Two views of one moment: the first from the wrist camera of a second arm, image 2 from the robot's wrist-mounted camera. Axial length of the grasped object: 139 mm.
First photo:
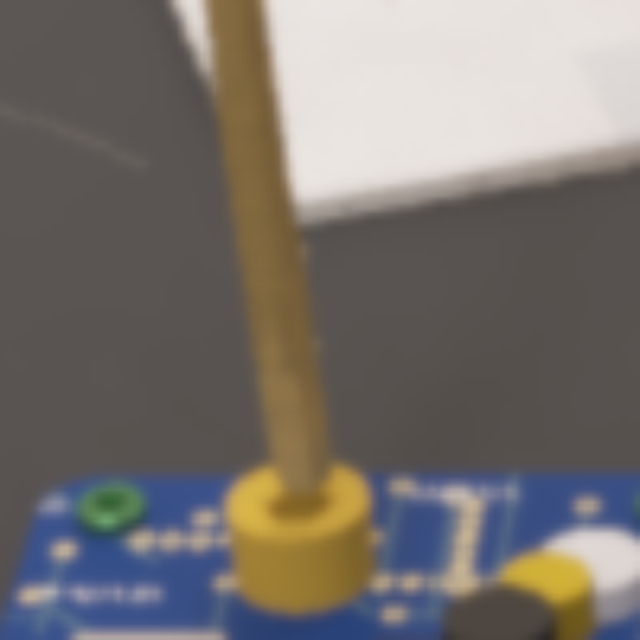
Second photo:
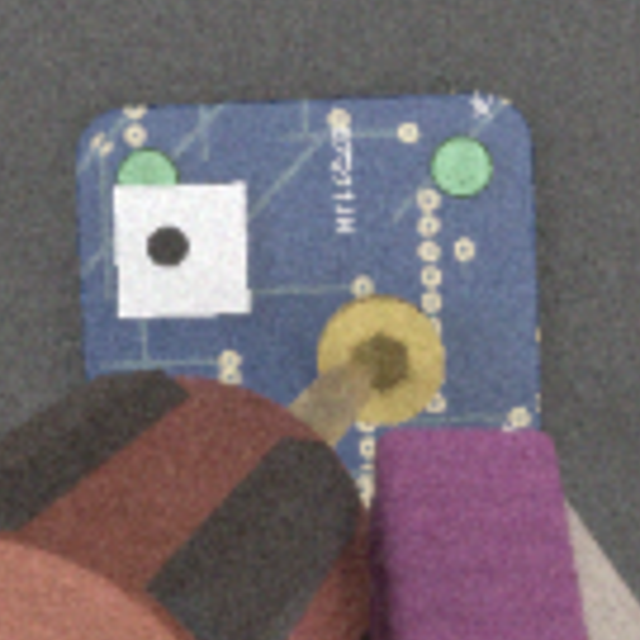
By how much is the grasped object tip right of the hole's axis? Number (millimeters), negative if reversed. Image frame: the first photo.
+0.6
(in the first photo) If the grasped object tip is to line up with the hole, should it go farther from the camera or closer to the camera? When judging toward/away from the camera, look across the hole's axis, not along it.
Farther
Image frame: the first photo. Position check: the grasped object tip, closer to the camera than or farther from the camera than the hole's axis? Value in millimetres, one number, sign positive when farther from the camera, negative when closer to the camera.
-2.6
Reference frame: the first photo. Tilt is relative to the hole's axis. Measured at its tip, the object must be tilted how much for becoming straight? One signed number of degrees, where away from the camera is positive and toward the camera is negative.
-6°
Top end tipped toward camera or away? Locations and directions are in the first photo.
toward
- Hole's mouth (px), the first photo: (297, 500)
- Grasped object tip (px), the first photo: (304, 479)
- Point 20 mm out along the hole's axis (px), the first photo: (266, 234)
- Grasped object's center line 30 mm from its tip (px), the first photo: (247, 94)
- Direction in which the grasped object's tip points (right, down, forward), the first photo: [0.07, 0.73, 0.68]
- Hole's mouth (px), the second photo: (381, 362)
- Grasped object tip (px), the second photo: (350, 382)
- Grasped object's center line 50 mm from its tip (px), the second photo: (269, 474)
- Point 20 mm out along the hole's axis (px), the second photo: (388, 392)
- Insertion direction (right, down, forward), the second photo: [0.01, -0.11, 0.99]
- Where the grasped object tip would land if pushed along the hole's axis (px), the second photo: (349, 378)
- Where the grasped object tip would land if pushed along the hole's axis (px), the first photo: (309, 520)
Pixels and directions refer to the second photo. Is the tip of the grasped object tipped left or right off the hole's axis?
Right
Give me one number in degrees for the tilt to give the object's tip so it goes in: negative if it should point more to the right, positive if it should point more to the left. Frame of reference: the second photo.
+6°
